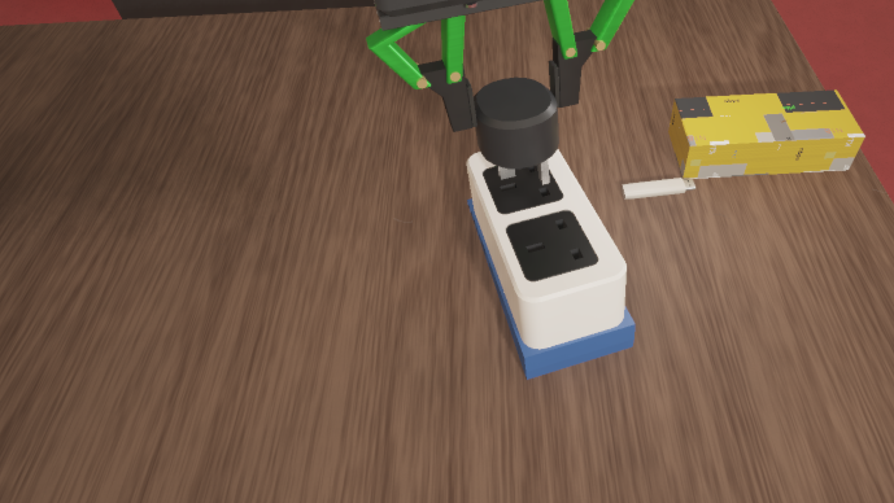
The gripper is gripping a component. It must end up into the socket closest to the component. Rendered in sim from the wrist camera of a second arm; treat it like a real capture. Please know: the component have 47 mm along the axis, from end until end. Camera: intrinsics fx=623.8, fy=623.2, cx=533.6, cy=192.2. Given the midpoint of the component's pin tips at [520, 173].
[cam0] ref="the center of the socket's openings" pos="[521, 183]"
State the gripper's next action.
It's lined up and straight, so push it straight in.
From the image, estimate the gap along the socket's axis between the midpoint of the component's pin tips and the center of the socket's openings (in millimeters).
7.5 mm
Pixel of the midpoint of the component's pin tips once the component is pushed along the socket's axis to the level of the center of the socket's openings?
[521, 183]
